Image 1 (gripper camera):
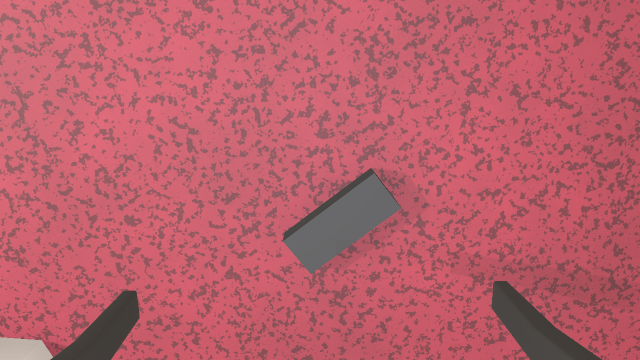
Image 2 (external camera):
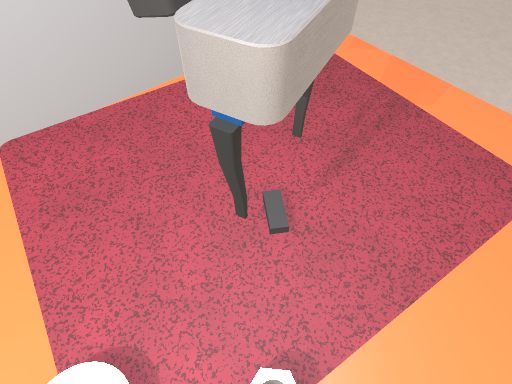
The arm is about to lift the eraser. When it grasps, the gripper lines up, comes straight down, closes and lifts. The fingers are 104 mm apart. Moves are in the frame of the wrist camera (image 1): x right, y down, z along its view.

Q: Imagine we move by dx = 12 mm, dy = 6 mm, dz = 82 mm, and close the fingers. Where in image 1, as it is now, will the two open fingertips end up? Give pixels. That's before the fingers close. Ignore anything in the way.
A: (231, 270) and (455, 265)

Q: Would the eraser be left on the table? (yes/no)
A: yes

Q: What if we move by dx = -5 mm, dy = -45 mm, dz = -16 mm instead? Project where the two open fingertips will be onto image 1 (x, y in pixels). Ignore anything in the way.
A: (93, 147) and (494, 138)

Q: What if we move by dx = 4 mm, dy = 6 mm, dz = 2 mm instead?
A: (154, 323) and (503, 313)

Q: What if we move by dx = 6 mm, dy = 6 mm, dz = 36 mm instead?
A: (193, 296) and (474, 288)

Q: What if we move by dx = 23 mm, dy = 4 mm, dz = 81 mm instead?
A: (254, 266) and (478, 261)

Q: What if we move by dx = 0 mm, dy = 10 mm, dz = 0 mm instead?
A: (138, 339) and (492, 329)
